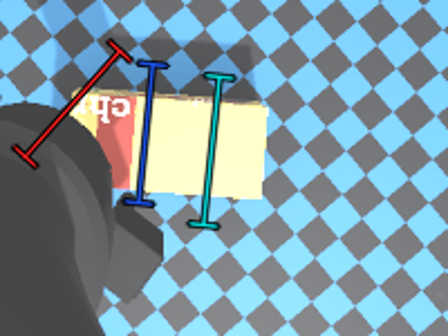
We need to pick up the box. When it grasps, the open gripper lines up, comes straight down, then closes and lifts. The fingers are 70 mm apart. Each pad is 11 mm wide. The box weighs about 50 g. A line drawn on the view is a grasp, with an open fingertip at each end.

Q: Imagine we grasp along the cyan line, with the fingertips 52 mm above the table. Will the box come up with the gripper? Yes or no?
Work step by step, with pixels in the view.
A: Open fingertips: [203, 225] and [219, 76]
Way in: clear.
Between the pads: nothing. They close 4 mm short of it.
Answer: No
